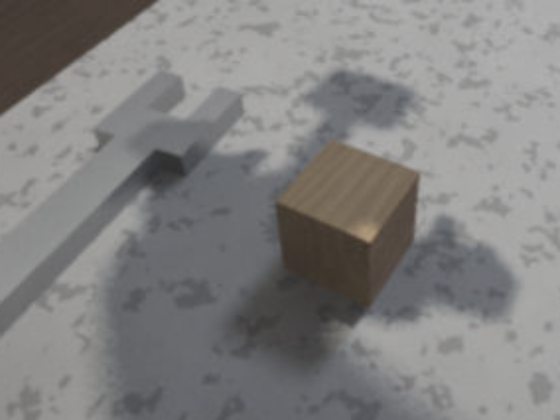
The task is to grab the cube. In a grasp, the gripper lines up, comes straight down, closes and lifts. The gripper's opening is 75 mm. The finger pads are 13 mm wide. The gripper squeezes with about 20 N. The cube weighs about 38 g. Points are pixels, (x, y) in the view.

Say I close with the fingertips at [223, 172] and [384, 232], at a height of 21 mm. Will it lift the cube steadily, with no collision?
No
